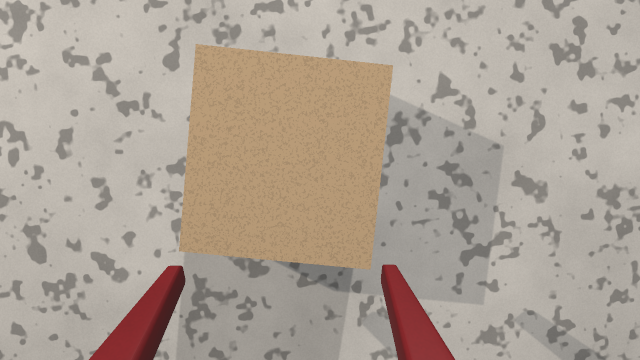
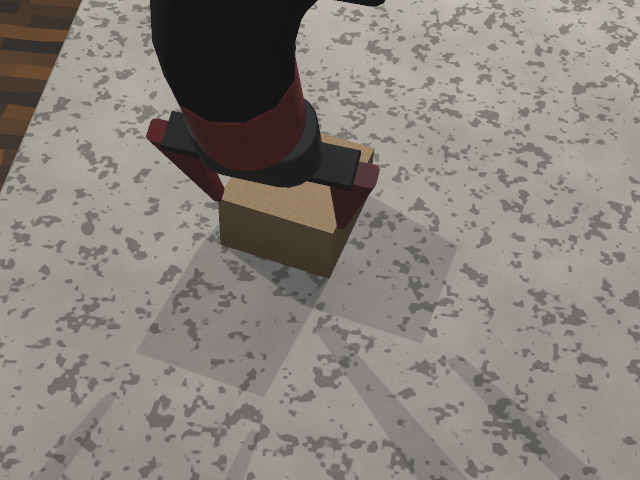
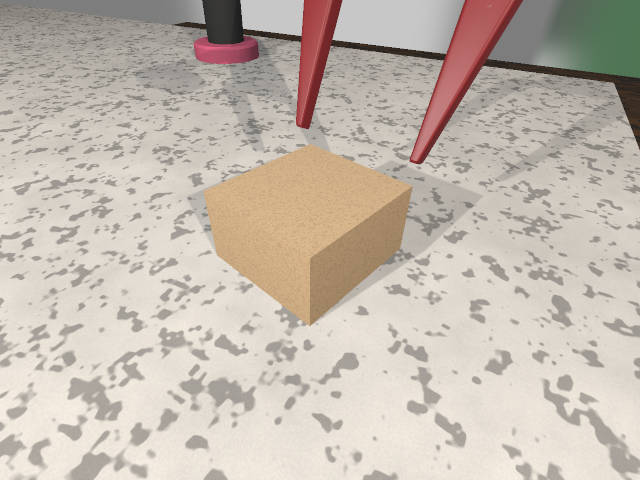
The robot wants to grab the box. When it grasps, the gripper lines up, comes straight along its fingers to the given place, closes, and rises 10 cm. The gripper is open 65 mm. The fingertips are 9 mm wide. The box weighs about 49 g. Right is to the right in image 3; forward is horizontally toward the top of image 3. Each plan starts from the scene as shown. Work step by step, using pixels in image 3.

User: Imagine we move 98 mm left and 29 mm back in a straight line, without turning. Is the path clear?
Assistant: Path of the gripper's tip: [354, 144] to [144, 167]
Height above the table: 49 mm to 49 mm
Nothing is in the way.
Answer: Yes.

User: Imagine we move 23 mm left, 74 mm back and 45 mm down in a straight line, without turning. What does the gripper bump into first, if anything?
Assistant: Path of the gripper's tip: [354, 144] to [305, 310]
Height above the table: 49 mm to 4 mm
After 16 mm, a finger hits the box at [296, 151].
Answer: The box

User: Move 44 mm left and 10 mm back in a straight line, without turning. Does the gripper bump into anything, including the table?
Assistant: Path of the gripper's tip: [354, 144] to [267, 150]
Height above the table: 49 mm to 49 mm
Nothing is in the way.
Answer: No.

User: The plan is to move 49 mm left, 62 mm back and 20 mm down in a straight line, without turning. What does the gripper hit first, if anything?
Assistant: Path of the gripper's tip: [354, 144] to [245, 248]
Height above the table: 49 mm to 29 mm
After 33 mm, a finger hits the box at [383, 205].
Answer: The box
